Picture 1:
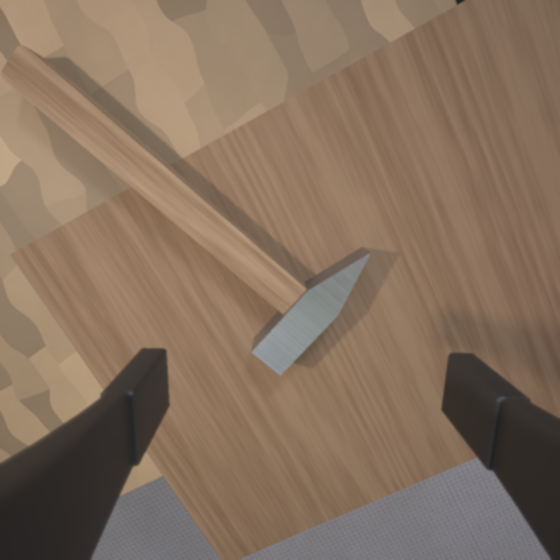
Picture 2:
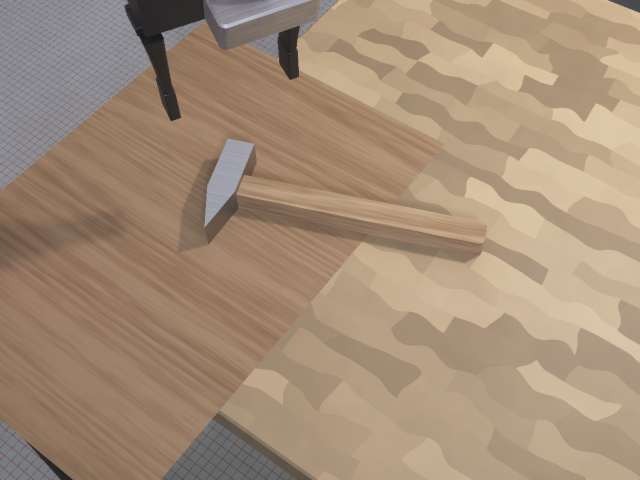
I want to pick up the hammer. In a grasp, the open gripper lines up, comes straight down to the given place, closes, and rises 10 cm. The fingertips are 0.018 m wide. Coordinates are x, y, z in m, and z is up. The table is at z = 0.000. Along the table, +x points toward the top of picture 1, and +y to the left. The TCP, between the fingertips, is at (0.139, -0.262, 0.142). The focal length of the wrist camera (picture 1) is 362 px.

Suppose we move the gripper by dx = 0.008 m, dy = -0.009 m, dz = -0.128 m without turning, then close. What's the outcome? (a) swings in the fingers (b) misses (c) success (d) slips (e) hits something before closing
e

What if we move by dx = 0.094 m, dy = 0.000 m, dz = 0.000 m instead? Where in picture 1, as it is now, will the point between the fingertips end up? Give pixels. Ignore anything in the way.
(312, 42)

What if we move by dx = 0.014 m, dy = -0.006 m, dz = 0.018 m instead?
(338, 363)
